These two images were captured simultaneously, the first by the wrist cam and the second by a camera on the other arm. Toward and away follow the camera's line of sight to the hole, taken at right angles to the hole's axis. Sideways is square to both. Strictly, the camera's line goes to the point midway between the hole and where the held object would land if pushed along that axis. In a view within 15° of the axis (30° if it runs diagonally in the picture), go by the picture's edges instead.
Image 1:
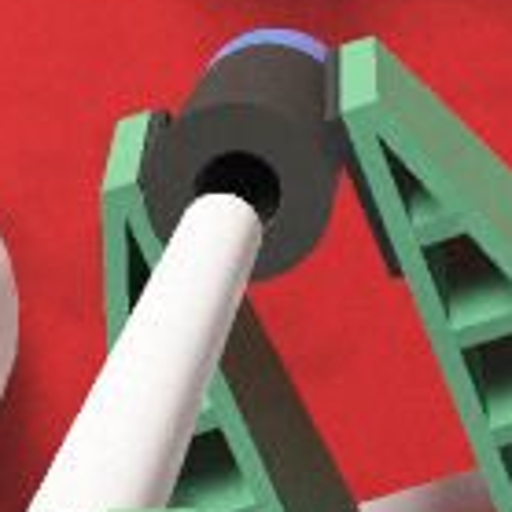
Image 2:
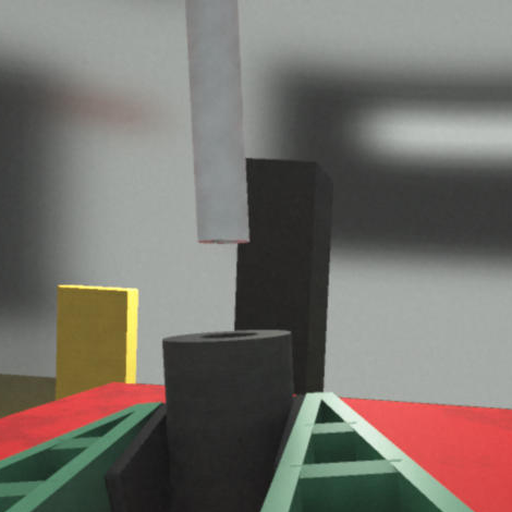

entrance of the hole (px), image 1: (238, 194)
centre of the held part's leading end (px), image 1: (221, 232)
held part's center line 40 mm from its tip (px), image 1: (132, 434)
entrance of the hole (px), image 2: (228, 335)
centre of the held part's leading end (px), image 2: (223, 241)
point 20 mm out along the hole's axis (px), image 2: (220, 170)
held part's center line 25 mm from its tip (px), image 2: (213, 30)
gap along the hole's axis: 11.4 mm
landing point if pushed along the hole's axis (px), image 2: (228, 335)
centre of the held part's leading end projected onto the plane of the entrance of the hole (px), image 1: (238, 194)
